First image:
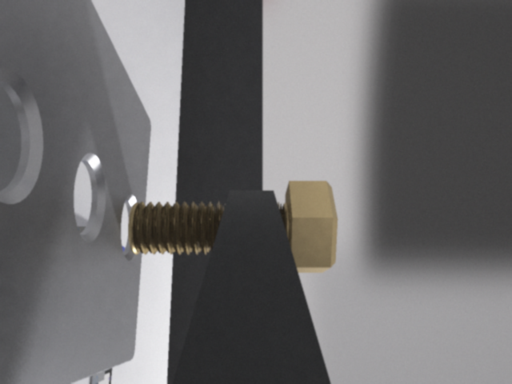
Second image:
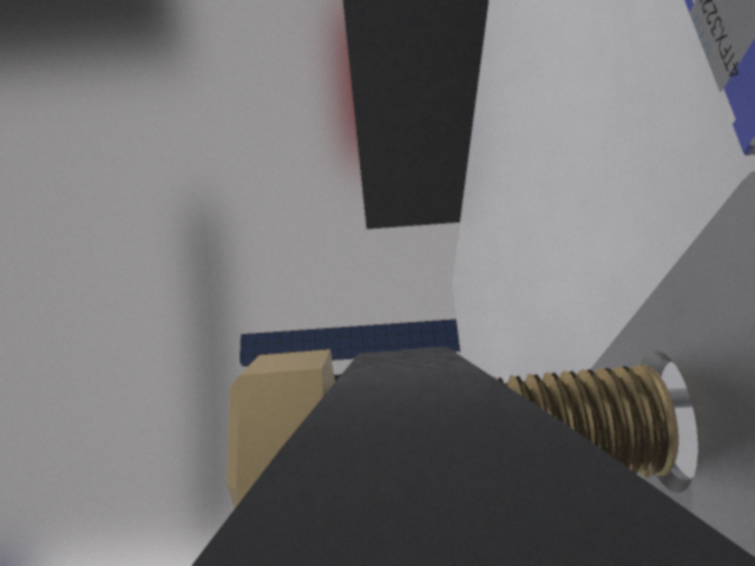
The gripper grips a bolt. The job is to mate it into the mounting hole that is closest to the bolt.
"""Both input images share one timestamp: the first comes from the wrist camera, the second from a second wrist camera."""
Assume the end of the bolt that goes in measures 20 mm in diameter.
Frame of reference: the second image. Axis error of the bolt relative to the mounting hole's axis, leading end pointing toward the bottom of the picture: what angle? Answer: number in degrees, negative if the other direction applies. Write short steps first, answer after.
Leading end at (655, 419)
50 mm back along its center line: (373, 441)
If it were straight, that would be at (373, 438)
The difference has a component of 3.3 px toward the bottom of the picture
At about 5.77 px/mm, that's 3.3 / 5.77 = 0.6 mm
Its tail end leans asin(0.6 / 50) = 1° that way, so its leading end points toward the top of the picture
Answer: -1
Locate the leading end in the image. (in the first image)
(134, 228)
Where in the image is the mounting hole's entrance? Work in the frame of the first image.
(130, 227)
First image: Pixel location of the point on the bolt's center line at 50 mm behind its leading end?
(269, 228)
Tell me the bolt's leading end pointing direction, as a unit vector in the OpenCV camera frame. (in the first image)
[-1.00, 0.00, 0.00]
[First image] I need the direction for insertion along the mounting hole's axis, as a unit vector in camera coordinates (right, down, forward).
[-1.00, -0.01, -0.01]
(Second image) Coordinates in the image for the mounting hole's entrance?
(663, 420)
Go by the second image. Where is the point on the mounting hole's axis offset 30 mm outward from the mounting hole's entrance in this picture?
(494, 431)
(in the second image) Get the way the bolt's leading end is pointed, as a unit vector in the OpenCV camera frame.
[1.00, -0.08, -0.02]
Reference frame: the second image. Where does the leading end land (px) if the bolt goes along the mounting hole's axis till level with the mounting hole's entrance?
(663, 418)
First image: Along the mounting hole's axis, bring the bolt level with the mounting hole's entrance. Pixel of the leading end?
(130, 228)
